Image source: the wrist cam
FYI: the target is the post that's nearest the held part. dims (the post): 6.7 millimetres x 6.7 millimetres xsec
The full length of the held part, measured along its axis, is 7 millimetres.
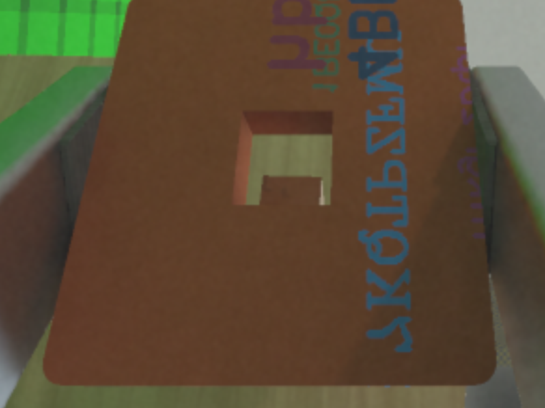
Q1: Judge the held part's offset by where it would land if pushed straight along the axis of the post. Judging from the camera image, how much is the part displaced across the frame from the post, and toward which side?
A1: 1 mm toward the right
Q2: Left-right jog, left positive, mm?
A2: 1 mm
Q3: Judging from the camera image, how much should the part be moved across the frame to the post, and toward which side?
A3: 1 mm toward the left
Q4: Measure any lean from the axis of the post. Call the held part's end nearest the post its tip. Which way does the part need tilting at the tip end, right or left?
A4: Left
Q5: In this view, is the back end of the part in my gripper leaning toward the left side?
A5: Yes
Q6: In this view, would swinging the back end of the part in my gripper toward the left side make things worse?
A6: Yes
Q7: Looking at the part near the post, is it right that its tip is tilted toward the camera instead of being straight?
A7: No
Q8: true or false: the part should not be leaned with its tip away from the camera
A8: true
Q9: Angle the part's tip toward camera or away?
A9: toward
